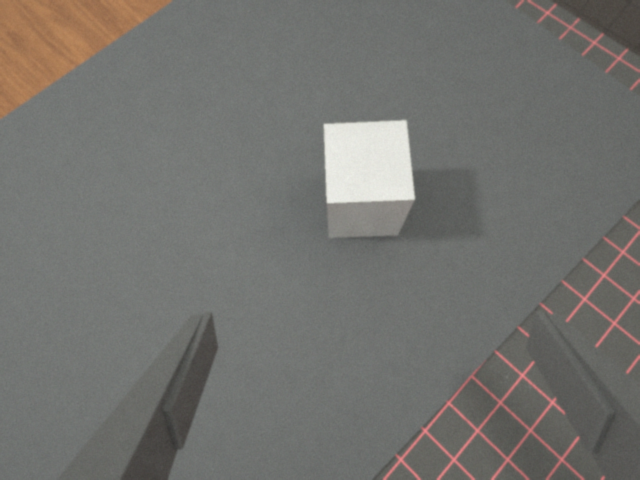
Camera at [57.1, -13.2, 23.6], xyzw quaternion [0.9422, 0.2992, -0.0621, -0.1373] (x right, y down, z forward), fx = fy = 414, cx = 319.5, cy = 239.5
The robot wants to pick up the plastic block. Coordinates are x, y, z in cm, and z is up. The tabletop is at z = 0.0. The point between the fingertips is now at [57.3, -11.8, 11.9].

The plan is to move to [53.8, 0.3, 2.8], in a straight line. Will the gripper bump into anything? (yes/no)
yes
